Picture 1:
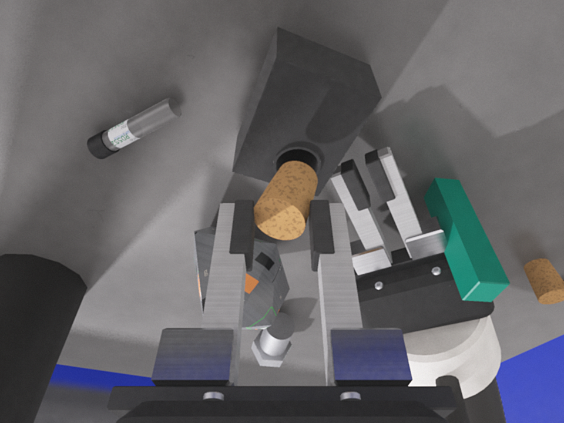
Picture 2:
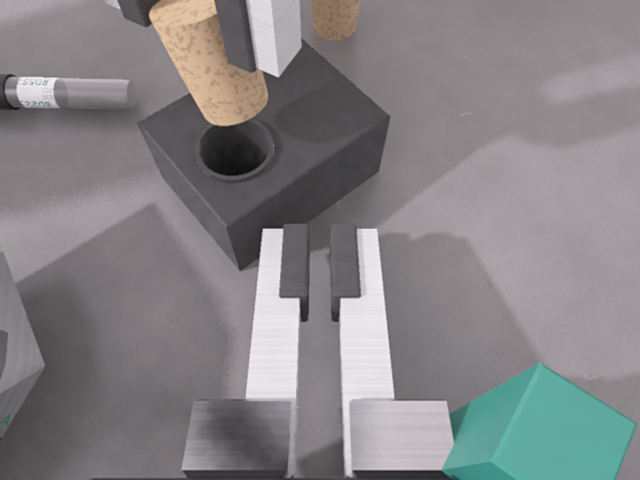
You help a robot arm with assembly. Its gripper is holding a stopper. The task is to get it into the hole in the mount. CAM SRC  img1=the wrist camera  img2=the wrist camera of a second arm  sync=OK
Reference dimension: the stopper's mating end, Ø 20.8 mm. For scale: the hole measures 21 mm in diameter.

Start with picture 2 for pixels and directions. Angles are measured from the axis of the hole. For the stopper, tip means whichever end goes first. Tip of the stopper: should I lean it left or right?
Left.
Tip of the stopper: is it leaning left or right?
Right.
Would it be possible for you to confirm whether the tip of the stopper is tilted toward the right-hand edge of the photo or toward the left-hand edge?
It is tilted toward the right-hand edge.
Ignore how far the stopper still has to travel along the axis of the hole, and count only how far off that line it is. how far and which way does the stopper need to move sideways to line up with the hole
2.9 mm left
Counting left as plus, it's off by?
-2.9 mm
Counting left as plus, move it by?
2.9 mm
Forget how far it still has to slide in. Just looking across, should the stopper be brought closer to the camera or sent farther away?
closer
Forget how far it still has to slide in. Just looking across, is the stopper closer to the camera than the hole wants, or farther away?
farther away
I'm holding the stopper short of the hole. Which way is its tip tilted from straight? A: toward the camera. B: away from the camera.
A
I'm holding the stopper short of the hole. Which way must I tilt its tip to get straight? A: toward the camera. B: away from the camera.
B
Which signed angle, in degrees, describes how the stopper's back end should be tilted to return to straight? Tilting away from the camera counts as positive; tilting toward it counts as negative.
-15°
